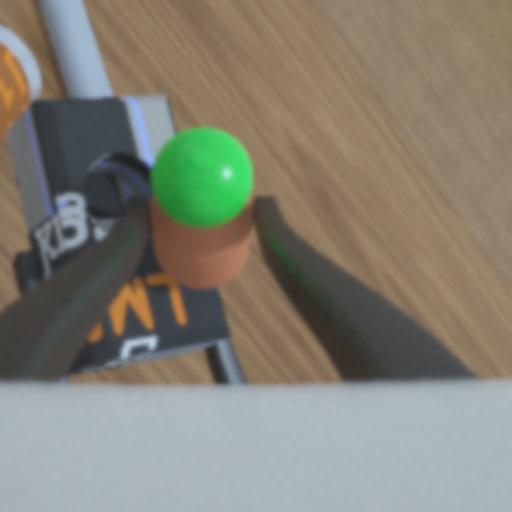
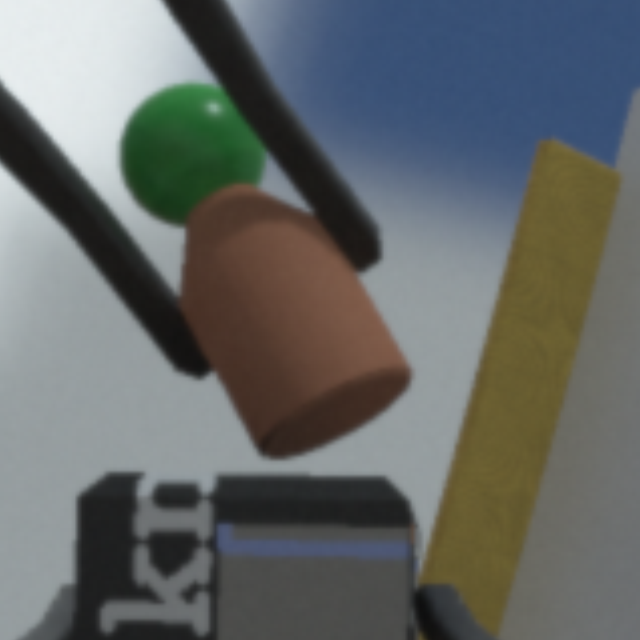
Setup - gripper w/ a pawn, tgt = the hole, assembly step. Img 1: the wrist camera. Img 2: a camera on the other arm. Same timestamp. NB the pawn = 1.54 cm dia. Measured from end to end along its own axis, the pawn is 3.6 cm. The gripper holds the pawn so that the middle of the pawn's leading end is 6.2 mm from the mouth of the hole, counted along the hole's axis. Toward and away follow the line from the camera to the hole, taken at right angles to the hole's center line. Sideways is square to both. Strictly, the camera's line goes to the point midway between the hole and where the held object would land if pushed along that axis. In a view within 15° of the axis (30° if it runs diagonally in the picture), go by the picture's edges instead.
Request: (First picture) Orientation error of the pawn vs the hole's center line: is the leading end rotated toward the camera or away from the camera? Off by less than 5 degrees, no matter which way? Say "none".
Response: Away
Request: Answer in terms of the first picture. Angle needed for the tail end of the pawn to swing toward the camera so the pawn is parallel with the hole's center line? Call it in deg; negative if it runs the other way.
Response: -25.2
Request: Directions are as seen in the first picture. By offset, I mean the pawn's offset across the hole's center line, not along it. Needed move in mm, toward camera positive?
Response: 2.8 mm
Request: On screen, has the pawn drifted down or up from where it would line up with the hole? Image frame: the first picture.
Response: Down
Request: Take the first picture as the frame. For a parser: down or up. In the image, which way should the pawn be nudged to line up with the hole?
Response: up
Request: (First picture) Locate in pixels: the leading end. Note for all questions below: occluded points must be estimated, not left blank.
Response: [201, 244]
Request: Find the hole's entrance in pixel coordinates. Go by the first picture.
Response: [127, 196]
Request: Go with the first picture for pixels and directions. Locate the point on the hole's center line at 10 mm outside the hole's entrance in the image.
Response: [155, 175]
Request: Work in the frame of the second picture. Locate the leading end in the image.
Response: [338, 417]
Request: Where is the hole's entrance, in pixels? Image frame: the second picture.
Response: [262, 496]
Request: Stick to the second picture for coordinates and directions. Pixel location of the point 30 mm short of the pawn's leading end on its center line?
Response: [187, 146]
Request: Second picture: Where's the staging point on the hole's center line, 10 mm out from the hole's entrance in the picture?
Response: [264, 391]
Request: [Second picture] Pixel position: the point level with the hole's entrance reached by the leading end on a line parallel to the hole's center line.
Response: [337, 488]
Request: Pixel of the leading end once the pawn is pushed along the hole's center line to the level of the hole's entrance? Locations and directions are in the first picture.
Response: [183, 255]
